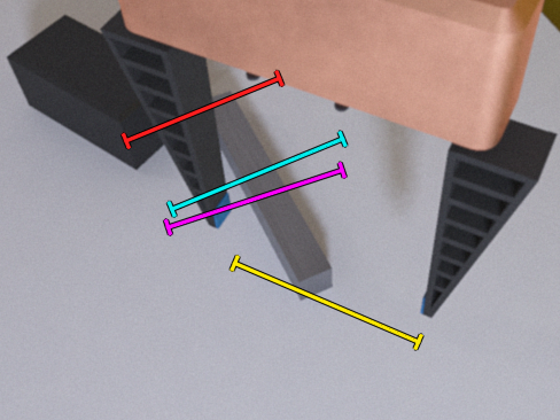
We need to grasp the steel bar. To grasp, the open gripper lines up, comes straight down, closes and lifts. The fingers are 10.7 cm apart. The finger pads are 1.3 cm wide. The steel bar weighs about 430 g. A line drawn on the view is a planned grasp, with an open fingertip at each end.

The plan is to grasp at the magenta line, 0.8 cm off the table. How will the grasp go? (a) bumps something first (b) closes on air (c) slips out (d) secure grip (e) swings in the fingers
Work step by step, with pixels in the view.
Open fingertips: (168, 227) and (342, 170)
Way in: clear.
The fingers overlap it by 1.2 cm from their tips.
Width at the pads: 1.9 cm
Once gripped, the pads press on it head-on.
Weight: about 430 g
Center of mass: (262, 187), 0.4 cm horizontally from the middle of where it's gripped
The pads can hold that.
Answer: d
